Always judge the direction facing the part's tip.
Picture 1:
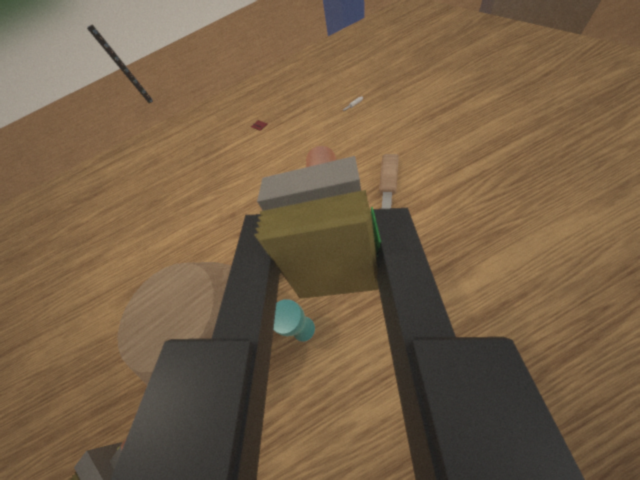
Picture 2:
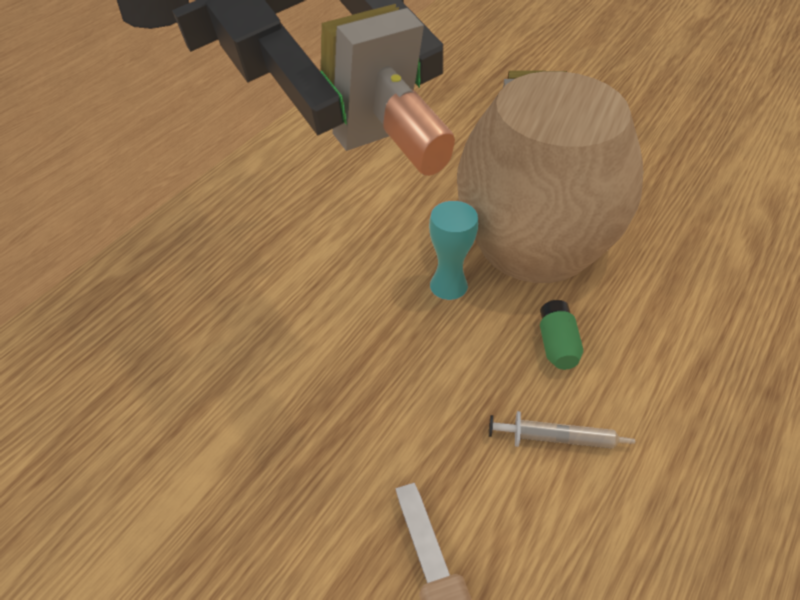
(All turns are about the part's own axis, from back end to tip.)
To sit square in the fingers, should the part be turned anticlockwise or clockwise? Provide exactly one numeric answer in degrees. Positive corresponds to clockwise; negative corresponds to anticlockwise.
-11

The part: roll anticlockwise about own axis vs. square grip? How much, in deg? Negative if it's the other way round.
-11
